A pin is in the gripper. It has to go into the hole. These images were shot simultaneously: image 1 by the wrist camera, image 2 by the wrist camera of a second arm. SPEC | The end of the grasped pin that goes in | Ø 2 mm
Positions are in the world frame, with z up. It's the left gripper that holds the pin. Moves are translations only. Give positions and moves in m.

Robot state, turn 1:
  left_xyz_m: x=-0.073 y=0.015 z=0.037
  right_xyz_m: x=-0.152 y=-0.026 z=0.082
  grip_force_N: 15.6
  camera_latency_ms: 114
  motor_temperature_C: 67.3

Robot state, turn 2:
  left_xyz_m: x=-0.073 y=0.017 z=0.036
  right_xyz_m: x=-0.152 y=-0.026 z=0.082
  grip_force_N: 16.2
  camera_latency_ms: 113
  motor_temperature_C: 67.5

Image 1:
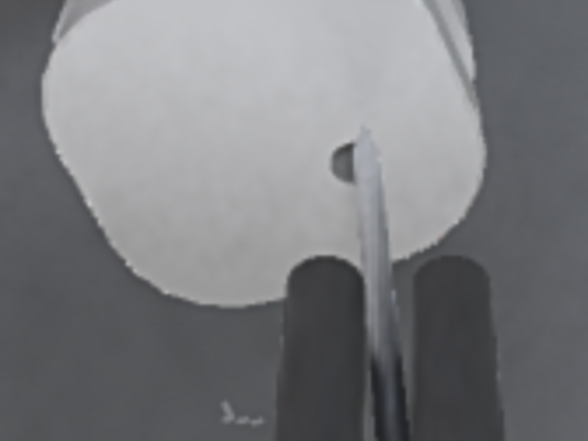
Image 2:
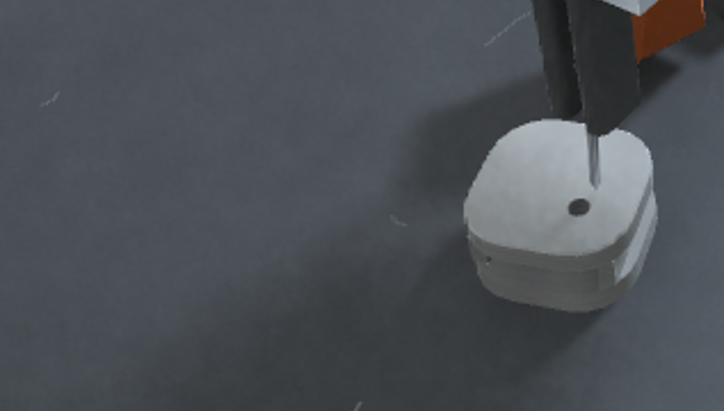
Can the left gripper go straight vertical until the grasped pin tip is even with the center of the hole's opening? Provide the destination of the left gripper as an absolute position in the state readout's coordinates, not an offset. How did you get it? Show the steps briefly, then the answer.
Now at x=-0.073 y=0.017 z=0.036
Move by x=0.000 y=0.000 z=-0.001
x: -0.073 + 0.000 = -0.073
y: 0.017 + 0.000 = 0.017
z: 0.036 - 0.001 = 0.035
=> x=-0.073 y=0.017 z=0.035

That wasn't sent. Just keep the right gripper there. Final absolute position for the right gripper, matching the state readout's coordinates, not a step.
x=-0.152 y=-0.026 z=0.082
